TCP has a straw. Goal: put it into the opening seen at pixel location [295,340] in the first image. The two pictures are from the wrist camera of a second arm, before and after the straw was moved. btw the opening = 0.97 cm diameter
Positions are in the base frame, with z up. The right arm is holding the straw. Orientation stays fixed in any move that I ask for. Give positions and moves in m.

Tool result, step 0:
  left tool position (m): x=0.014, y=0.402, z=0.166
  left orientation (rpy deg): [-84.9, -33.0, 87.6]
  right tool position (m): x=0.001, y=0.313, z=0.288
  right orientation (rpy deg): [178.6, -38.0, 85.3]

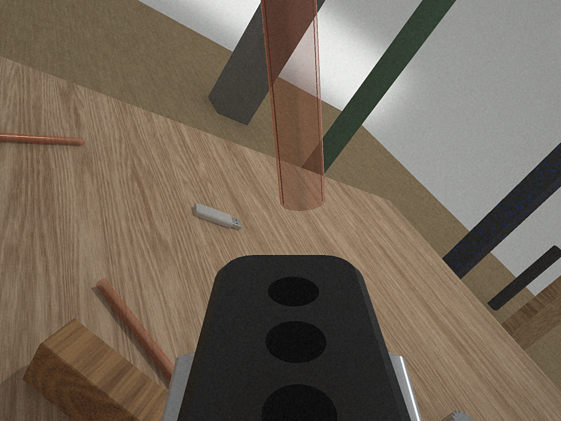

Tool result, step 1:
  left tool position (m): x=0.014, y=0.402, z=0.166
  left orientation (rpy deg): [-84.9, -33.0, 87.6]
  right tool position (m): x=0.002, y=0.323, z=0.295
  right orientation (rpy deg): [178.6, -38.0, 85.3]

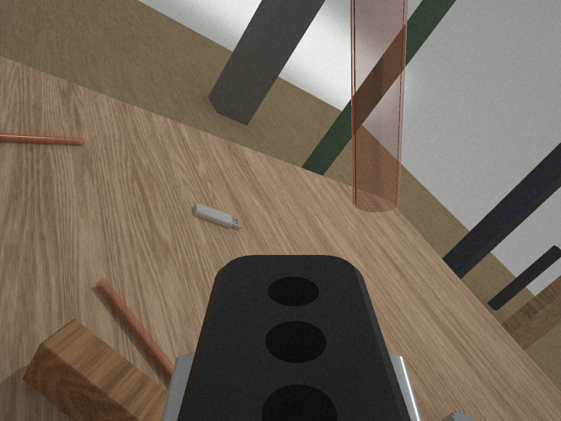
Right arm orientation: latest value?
[178.6, -38.0, 85.3]
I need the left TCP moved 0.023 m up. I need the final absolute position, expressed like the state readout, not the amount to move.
x=0.014, y=0.402, z=0.189
